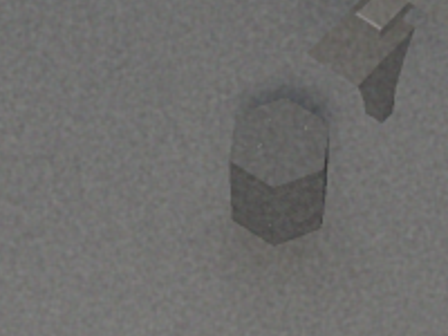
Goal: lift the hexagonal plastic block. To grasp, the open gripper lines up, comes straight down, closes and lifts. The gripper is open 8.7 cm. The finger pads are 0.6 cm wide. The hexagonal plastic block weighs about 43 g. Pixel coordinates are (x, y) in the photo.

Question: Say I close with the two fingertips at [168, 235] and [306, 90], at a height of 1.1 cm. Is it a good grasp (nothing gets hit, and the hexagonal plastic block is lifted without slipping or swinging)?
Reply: No
